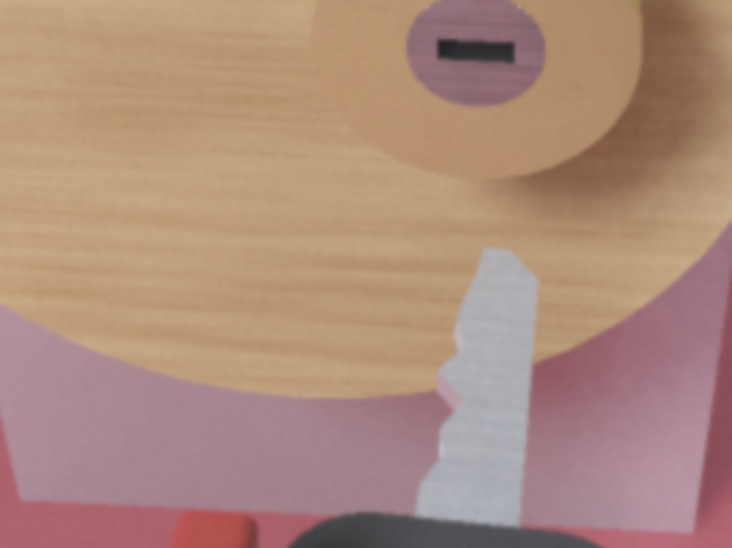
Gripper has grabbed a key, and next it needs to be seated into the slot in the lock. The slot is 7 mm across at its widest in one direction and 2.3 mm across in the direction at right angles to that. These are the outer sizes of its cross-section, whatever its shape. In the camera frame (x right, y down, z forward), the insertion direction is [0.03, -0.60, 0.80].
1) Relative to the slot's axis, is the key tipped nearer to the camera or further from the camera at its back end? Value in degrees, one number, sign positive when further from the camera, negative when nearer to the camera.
0.1
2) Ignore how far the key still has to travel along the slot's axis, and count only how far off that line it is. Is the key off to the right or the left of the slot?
It's off to the right.
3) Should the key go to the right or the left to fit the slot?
It should go to the left.
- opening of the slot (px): (476, 50)
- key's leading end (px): (496, 258)
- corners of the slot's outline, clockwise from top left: (436, 38), (515, 42), (514, 63), (436, 59)
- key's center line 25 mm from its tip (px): (467, 519)
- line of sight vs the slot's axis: 35.2°
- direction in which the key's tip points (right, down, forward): [0.06, -0.60, 0.80]
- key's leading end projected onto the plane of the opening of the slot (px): (511, 52)
